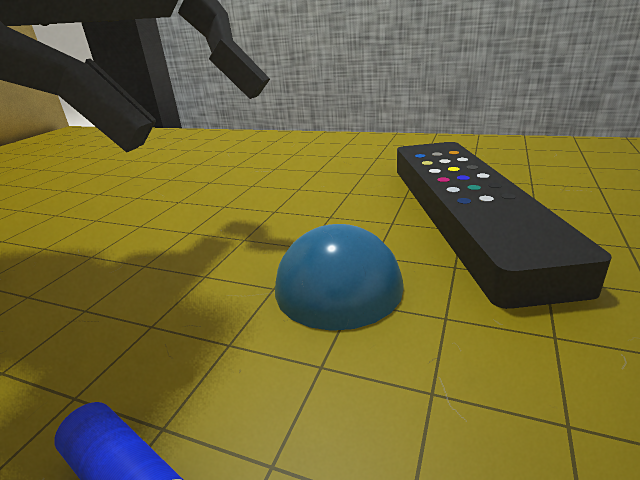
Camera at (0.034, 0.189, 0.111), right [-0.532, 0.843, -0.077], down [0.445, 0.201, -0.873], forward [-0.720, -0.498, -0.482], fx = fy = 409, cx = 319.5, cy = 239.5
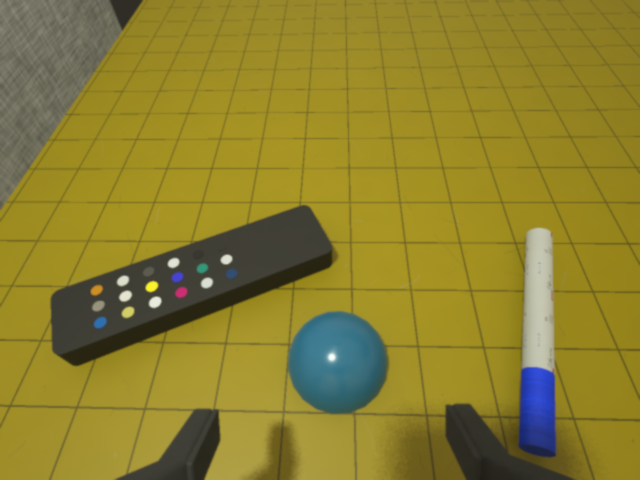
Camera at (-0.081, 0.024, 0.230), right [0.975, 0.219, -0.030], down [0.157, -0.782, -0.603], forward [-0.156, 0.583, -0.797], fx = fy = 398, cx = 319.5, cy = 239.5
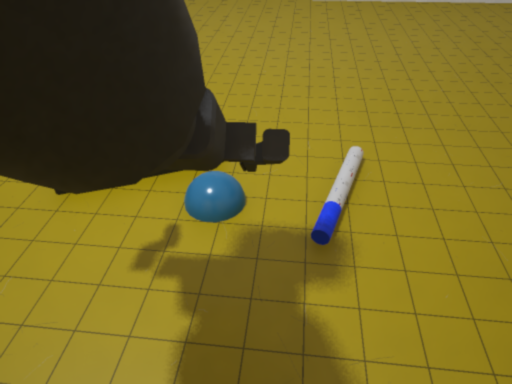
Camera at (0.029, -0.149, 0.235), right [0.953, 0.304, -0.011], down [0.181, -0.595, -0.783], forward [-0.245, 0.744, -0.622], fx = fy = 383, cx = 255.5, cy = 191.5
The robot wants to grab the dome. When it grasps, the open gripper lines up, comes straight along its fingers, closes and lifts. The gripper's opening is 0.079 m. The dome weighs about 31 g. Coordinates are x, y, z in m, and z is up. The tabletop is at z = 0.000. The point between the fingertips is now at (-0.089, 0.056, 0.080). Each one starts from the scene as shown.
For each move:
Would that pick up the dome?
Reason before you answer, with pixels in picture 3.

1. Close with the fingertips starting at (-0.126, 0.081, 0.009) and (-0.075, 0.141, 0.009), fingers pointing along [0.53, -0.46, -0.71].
Open fingertips: (173, 205) and (248, 177)
Their height above the table: 0.009 m
Way in: clear.
The fingers overlap it by 0.019 m from their tips.
Width at the pads: 0.053 m
Once gripped, the pads press on it about 25° from head-on.
Weight: about 31 g
Center of mass: (214, 192)
The pads can hold that.
Answer: Yes

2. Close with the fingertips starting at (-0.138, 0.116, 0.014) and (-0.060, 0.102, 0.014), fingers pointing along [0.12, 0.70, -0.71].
Open fingertips: (178, 176) and (249, 200)
Their height above the table: 0.014 m
Way in: clear.
The fingers overlap it by 0.020 m from their tips.
Width at the pads: 0.053 m
Once gripped, the pads press on it about 25° from head-on.
Weight: about 31 g
Center of mass: (214, 192)
The pads can hold that.
Answer: Yes
